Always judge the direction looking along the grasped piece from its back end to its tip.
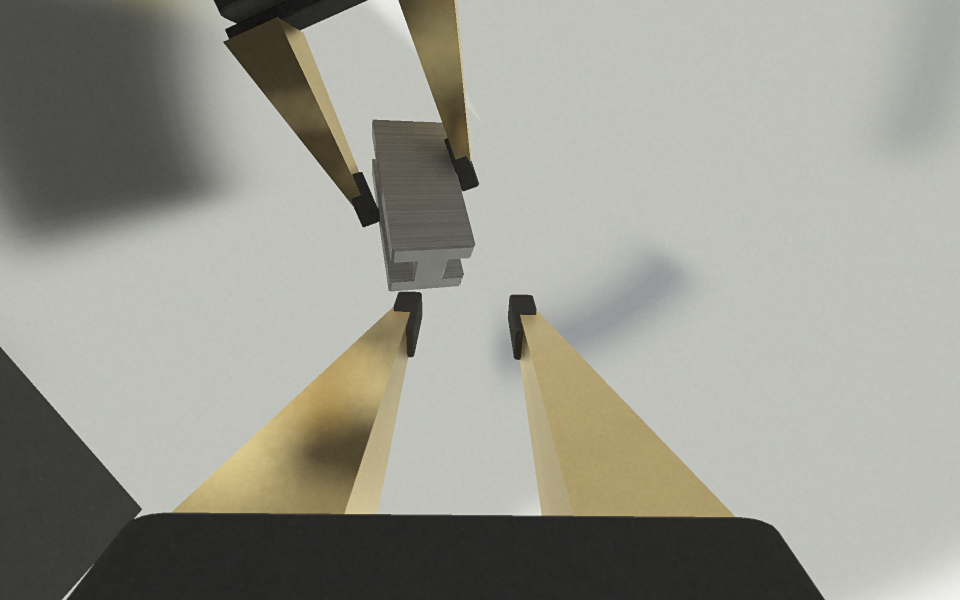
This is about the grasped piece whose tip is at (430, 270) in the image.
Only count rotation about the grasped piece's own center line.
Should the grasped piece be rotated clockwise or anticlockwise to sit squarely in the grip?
clockwise
